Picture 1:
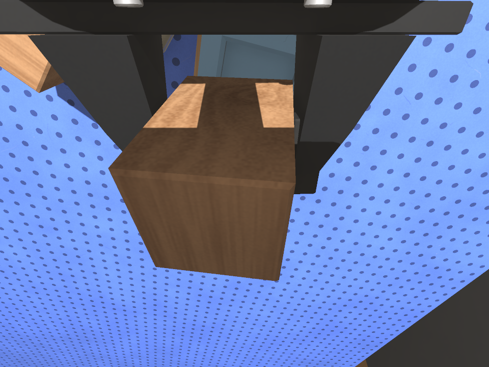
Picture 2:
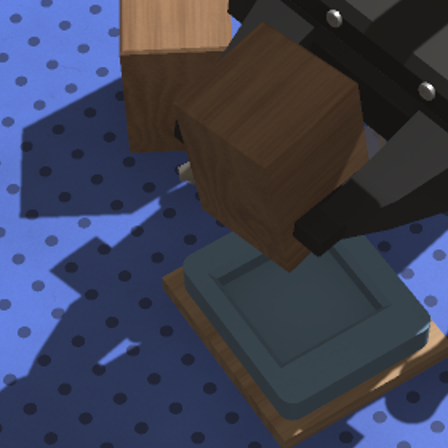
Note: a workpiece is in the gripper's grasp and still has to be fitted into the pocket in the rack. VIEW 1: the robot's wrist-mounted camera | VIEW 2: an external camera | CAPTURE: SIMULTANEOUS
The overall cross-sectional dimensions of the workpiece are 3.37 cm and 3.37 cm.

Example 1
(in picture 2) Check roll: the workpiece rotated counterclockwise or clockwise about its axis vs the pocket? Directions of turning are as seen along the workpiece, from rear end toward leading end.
Counterclockwise
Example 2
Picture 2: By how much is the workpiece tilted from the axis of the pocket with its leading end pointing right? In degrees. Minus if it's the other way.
7.4
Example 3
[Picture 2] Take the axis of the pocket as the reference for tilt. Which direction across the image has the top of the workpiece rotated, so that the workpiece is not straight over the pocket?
Left
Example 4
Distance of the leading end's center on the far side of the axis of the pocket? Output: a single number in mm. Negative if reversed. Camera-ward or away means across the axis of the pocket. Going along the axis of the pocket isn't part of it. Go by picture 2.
3
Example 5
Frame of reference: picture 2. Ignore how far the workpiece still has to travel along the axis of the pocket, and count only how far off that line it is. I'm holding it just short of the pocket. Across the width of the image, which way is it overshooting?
To the left.
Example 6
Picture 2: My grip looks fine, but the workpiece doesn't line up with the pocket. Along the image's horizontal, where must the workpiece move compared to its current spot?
To the right of it.
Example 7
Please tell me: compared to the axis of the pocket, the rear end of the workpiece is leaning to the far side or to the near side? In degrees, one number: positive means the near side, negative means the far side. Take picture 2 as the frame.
0.6
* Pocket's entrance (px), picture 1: (254, 90)
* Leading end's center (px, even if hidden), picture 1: (240, 124)
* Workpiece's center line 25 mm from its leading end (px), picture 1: (228, 166)
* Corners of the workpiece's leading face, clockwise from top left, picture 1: (191, 77), (289, 81), (280, 162), (203, 157)
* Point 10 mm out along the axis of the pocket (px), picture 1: (254, 97)
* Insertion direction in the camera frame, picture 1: [0.04, -0.60, 0.80]
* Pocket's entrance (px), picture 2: (299, 289)
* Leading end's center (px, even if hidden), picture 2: (287, 202)
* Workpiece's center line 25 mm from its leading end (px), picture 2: (276, 149)
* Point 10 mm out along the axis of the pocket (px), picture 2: (299, 270)
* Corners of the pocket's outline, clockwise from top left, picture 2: (217, 275), (315, 220), (382, 303), (282, 360)
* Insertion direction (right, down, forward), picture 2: [0.05, 0.48, 0.87]
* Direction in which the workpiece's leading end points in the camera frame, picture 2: [0.18, 0.47, 0.86]
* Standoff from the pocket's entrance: 40 mm
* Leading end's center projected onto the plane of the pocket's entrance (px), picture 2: (287, 280)
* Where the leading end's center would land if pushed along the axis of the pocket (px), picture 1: (245, 91)
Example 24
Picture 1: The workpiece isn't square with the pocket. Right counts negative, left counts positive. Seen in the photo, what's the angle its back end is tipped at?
4.5°
